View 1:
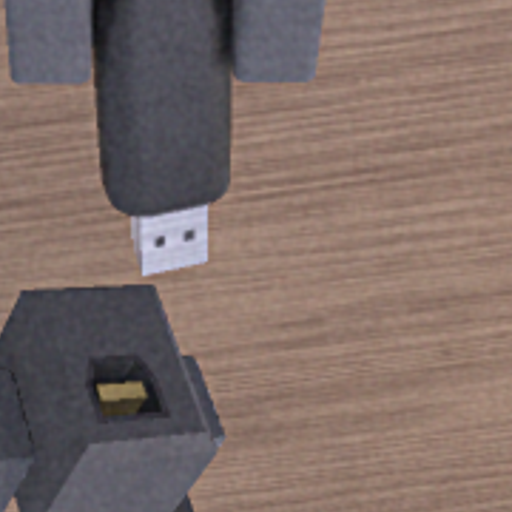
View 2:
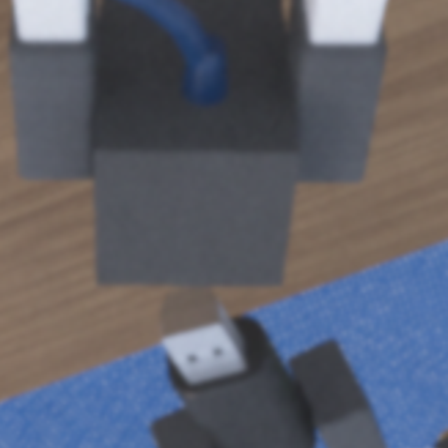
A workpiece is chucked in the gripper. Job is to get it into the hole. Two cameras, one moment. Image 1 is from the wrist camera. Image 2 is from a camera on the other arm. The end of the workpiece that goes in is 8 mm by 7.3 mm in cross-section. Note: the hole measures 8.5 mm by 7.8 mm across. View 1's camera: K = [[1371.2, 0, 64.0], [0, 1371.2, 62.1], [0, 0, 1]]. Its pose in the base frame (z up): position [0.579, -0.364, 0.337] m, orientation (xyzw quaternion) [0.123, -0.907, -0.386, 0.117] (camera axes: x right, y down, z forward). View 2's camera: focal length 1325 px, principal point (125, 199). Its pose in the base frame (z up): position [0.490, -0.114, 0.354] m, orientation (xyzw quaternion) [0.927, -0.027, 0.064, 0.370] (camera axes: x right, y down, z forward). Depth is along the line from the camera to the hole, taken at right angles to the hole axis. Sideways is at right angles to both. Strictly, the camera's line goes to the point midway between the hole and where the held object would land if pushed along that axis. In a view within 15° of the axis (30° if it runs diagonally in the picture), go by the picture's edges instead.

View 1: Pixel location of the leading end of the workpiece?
(166, 247)
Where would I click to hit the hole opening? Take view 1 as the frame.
(123, 387)
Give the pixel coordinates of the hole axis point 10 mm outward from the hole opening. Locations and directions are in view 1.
(151, 343)
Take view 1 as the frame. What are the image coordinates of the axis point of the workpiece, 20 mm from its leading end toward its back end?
(163, 130)
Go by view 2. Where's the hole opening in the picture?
(196, 236)
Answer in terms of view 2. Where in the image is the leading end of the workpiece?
(188, 310)
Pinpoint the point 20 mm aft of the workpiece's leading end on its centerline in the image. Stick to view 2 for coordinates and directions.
(233, 381)
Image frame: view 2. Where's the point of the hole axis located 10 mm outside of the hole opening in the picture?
(193, 292)
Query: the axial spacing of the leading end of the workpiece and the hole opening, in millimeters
21.0
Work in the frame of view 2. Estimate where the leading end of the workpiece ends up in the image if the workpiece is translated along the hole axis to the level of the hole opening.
(194, 196)
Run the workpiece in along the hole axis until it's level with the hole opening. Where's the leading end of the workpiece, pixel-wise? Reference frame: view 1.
(109, 344)
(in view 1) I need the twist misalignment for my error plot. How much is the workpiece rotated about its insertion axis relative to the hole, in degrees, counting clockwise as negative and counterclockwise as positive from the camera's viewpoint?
-4°
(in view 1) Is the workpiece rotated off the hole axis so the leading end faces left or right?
right
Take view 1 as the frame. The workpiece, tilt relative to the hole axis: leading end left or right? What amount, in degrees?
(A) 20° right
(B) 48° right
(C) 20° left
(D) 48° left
A
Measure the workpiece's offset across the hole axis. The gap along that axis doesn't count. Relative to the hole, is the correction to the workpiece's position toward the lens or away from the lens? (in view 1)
Toward the lens
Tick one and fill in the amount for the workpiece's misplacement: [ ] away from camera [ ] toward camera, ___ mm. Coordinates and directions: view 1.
Away from camera, 4.7 mm
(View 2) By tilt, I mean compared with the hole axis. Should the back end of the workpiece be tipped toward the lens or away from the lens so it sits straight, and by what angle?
Toward the lens, 9°
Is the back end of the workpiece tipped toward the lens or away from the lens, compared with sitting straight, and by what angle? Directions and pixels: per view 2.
Away from the lens, 9°
